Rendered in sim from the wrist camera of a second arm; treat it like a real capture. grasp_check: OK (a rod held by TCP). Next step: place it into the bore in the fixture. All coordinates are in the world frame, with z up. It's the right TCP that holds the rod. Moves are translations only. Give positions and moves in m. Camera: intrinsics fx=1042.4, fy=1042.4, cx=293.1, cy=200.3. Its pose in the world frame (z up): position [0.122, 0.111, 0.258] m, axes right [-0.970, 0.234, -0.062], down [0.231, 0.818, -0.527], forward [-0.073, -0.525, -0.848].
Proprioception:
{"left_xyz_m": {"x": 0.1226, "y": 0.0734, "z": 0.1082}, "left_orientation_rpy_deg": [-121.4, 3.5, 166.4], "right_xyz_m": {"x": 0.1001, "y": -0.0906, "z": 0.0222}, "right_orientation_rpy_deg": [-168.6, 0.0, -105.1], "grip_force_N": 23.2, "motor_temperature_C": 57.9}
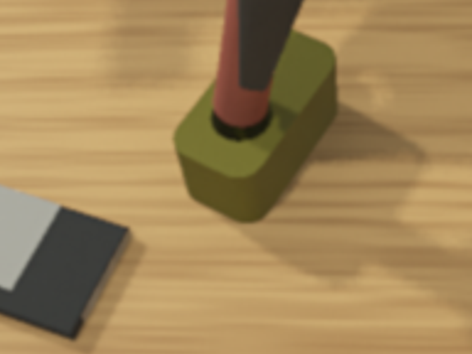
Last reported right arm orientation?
[-168.6, 0.0, -105.1]

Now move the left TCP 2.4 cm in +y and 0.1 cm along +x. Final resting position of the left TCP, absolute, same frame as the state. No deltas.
{"x": 0.1236, "y": 0.0974, "z": 0.1082}
